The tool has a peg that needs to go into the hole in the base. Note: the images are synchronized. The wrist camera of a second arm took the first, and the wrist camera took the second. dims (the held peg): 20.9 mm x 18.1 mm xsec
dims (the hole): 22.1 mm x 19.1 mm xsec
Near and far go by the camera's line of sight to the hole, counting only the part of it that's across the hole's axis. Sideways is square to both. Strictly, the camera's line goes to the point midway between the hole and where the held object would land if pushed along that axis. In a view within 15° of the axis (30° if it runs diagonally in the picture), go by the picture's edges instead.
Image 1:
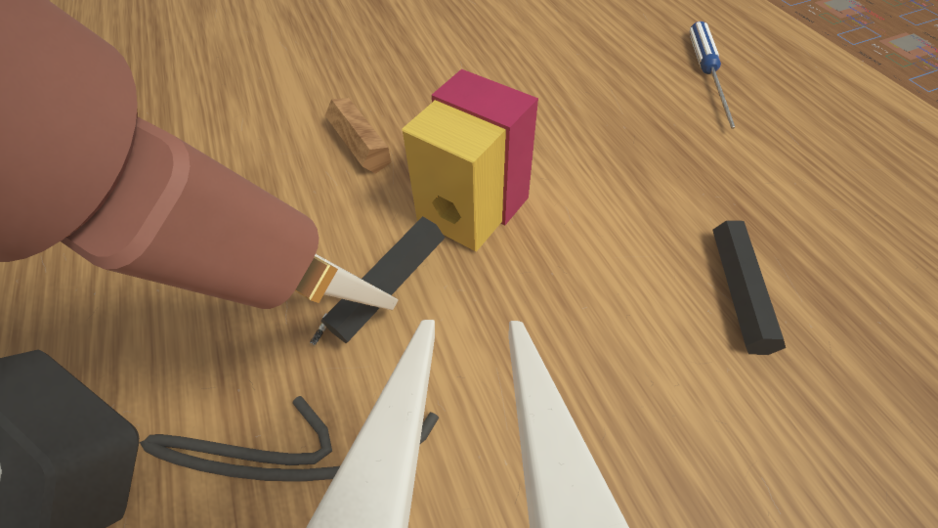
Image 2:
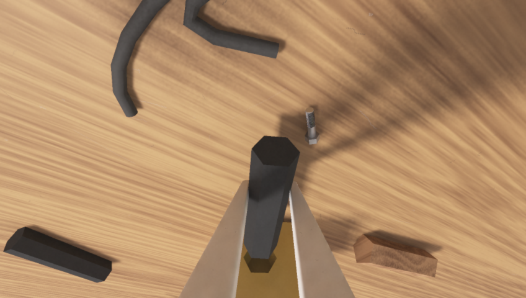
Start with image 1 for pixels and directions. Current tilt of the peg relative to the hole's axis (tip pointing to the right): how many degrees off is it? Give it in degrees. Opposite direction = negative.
0
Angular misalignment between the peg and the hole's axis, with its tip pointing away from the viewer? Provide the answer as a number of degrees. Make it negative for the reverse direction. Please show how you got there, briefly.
If it were straight, the peg would be seen about 62° from end-on
It's seen about 67° from end-on
Its tail end leans 67 - 62 = 5° away from the viewer, so its tip points toward the viewer
So: -5
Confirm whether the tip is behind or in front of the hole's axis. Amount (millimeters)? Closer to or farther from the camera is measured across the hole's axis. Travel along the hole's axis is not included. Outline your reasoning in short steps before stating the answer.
Image 1: tip at (431, 229), hole at (446, 210)
Image 2: tip at (260, 244), hole at (260, 257)
Let g be the gap along the axis, d the offset away from image 1's camera, and s the offset to the right in image 1
s ≈ 1.4 mm
In image 1 it looks 14.3 mm out along the axis: 0.86 g + 0.52 d = 14.3
In image 2 it looks 7.7 mm out along the axis: 0.36 g + 0.82 d + 0.44 s = 7.7
Solving: g = 15.5 mm, d = 1.8 mm
So: 1.8 mm behind
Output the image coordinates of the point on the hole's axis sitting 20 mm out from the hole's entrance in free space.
(426, 231)
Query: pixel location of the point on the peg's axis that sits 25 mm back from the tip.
(403, 258)
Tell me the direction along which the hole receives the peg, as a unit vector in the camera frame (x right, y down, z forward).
[0.57, -0.67, 0.47]
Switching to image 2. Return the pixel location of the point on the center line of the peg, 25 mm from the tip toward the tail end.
(264, 222)
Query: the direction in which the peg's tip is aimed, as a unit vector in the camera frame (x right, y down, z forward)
[-0.10, 0.72, 0.68]
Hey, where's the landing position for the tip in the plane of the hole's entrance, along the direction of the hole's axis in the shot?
(259, 254)
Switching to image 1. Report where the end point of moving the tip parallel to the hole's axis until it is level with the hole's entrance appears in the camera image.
(447, 212)
